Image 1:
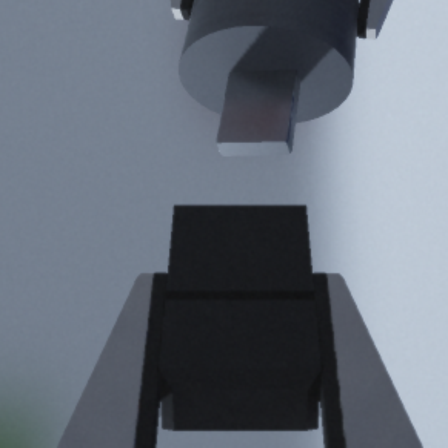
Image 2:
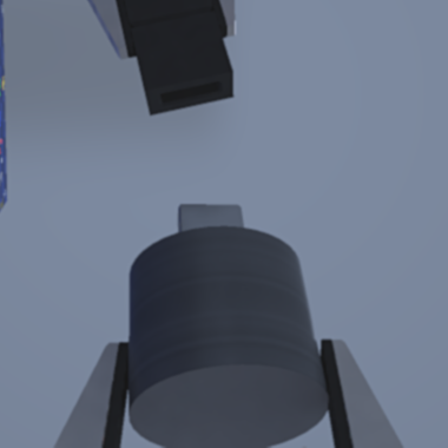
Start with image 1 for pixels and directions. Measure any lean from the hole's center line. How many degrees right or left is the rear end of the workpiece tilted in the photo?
8° right.
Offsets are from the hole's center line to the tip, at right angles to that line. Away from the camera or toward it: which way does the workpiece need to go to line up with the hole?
toward
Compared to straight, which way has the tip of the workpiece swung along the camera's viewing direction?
Away from the camera
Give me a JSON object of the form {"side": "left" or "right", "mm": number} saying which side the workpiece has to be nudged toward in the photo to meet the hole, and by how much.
{"side": "left", "mm": 2}
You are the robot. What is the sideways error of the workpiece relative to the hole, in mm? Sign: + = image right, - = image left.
+2 mm
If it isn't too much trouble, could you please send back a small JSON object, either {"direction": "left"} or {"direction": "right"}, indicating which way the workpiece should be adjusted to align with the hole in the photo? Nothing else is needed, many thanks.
{"direction": "left"}
